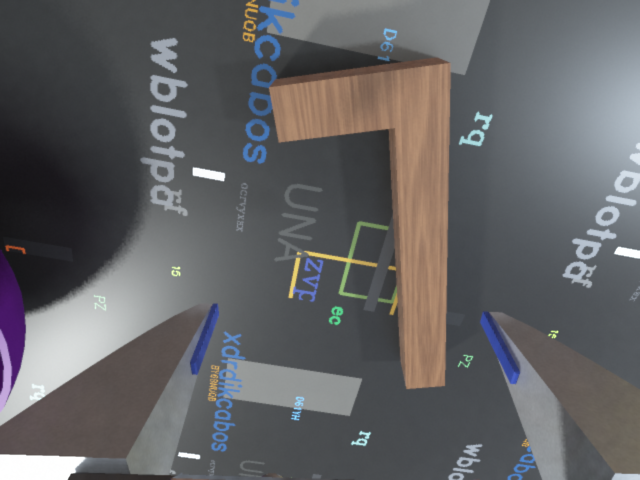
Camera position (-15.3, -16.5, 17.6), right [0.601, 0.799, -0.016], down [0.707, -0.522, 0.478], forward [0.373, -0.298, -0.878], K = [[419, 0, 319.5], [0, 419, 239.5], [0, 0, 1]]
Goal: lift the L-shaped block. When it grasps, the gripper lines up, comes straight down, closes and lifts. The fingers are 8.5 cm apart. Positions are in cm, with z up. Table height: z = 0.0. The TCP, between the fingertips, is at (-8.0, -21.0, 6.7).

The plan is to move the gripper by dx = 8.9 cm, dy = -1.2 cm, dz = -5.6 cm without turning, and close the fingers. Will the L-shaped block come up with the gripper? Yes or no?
Yes

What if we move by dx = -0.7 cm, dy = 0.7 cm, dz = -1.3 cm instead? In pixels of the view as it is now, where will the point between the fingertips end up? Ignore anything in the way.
(353, 266)

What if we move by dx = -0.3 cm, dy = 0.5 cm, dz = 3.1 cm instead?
(363, 373)
